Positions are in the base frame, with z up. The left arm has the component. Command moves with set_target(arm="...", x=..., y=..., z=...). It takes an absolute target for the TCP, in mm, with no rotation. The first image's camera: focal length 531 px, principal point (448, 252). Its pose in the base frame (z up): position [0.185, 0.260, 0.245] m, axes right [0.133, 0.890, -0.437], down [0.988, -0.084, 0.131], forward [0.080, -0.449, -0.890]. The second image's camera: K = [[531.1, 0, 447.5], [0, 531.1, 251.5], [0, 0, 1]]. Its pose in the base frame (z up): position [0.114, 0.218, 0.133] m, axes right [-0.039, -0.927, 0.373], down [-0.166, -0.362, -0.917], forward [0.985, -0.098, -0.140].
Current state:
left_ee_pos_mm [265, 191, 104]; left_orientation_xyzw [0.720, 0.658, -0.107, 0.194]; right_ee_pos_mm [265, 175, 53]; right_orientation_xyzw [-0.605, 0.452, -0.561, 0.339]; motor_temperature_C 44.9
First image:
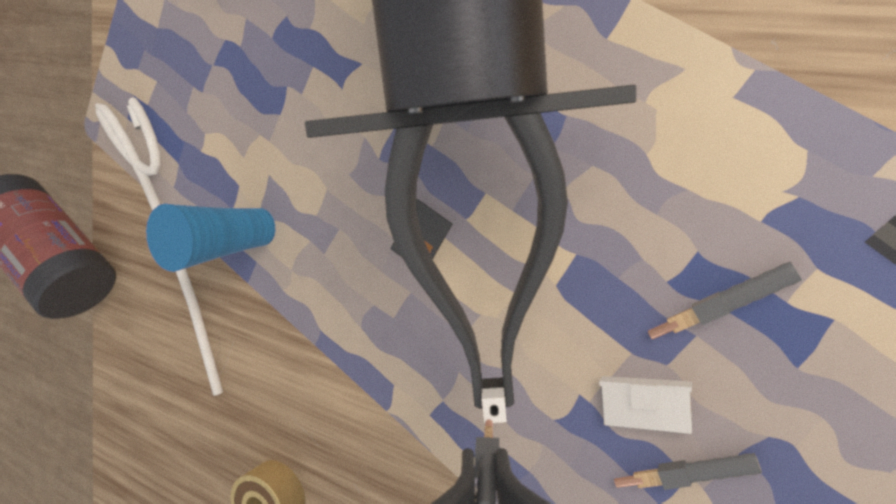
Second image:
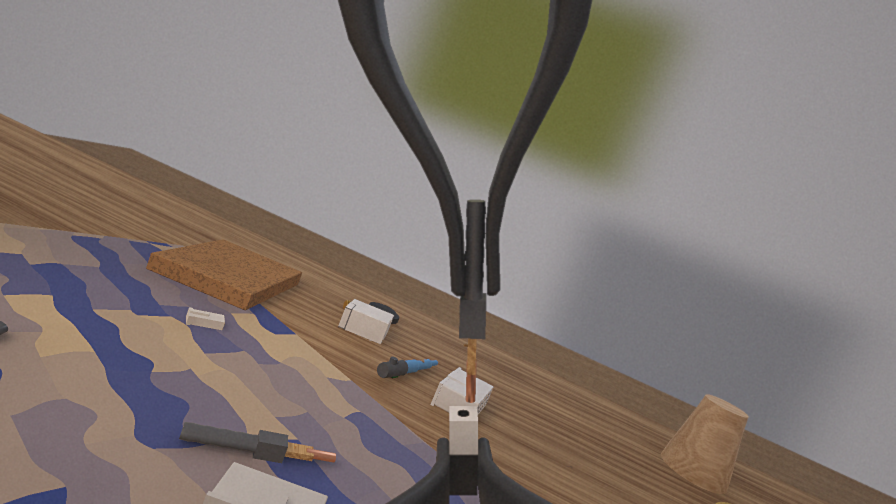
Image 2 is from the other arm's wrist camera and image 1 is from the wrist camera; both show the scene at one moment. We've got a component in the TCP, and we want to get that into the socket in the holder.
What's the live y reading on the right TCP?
175 mm
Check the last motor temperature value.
44.9 C
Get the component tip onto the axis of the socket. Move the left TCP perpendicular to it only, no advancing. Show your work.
Now at [265, 191, 104]
Move by [-4, 2, -1]
x: 265 - 4 = 261
y: 191 + 2 = 193
z: 104 - 1 = 103
Final answer: set_target(arm="left", x=261, y=193, z=103)
